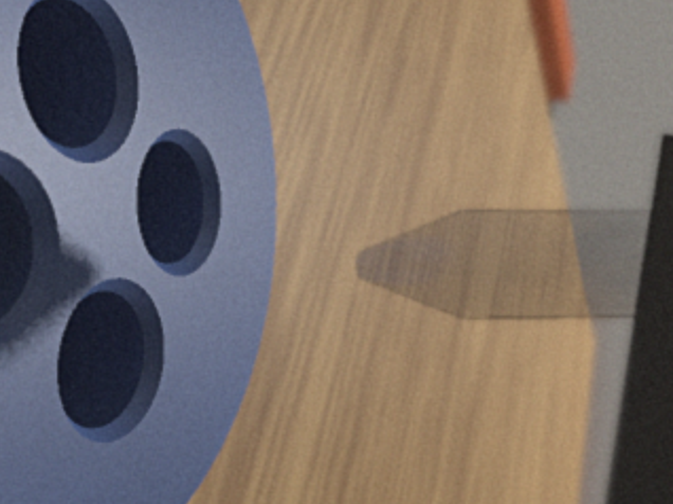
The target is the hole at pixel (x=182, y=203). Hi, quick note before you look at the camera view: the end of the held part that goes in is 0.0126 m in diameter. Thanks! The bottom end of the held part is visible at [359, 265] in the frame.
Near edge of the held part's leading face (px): [355, 265]
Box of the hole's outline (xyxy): [144, 141, 215, 264]
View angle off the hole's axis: 61 deg

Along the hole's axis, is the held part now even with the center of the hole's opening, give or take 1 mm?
No
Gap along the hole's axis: 17.4 mm
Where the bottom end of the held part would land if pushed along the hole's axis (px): [200, 258]

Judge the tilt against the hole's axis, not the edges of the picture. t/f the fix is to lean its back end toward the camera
true

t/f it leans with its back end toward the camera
false

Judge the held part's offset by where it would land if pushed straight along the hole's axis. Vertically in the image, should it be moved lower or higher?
Higher

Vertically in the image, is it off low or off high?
Low

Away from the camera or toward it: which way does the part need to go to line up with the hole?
toward

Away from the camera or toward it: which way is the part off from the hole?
away
